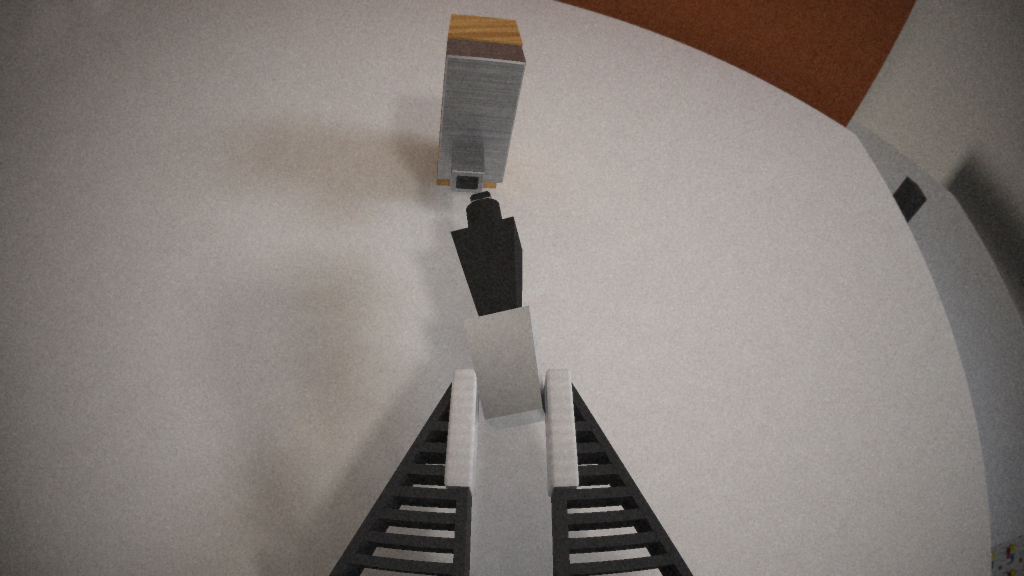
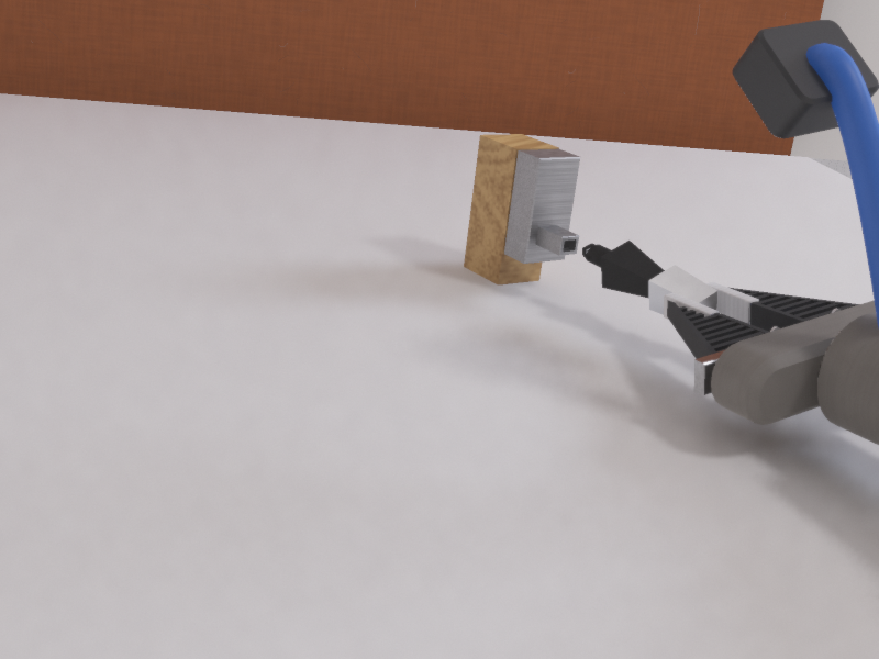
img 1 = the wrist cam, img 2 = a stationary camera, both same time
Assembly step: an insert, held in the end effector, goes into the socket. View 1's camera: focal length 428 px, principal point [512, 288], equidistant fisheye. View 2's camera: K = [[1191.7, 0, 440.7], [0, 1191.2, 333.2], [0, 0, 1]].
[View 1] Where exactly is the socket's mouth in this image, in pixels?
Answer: [467, 182]
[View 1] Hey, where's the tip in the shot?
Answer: [480, 196]
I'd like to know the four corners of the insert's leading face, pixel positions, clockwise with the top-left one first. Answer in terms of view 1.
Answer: [471, 194], [487, 190], [490, 198], [474, 202]
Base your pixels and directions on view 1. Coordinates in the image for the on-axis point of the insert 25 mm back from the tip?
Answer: [489, 253]
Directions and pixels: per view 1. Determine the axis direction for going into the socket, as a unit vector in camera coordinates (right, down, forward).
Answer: [-0.08, -0.80, 0.60]
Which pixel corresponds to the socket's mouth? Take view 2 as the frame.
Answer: [569, 245]
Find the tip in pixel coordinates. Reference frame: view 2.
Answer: [586, 249]
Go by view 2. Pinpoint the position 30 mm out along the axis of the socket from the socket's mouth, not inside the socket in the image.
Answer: [609, 263]
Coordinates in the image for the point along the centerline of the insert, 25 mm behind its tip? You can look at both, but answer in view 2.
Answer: [622, 267]
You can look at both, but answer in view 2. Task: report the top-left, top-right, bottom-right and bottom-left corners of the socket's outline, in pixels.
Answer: [564, 240], [576, 239], [574, 250], [562, 251]
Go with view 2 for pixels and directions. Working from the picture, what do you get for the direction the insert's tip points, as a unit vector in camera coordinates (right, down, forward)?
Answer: [-0.62, -0.40, 0.67]
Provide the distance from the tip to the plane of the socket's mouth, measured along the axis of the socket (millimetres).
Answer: 7.5
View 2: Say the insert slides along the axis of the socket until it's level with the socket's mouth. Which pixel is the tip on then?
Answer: [576, 244]
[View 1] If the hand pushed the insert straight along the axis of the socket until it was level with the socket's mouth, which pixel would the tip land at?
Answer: [480, 183]
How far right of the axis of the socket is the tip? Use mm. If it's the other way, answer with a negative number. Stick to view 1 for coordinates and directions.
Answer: +4.7
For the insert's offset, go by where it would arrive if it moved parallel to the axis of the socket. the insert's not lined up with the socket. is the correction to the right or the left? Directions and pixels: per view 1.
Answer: to the left
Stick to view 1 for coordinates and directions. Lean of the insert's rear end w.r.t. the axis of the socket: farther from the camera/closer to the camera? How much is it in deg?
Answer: 5° farther
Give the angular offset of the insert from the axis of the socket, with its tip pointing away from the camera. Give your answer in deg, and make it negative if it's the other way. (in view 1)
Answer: -5
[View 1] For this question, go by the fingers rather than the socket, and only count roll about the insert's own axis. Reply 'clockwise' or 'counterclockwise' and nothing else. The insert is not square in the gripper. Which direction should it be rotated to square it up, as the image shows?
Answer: clockwise
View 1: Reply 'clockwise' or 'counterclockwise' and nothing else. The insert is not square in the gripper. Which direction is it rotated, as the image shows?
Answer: counterclockwise
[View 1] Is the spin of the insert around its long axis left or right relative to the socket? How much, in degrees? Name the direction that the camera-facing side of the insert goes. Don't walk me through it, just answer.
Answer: 20° left
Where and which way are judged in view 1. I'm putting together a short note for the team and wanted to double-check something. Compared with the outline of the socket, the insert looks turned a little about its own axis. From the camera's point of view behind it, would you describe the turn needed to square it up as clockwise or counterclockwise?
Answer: Clockwise
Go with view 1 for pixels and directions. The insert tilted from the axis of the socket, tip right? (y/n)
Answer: No
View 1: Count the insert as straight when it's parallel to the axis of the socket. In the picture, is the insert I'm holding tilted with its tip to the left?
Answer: Yes
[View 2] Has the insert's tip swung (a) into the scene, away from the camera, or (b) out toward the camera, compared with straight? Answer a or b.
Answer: b
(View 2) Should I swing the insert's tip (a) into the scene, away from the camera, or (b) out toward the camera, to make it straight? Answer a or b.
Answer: a
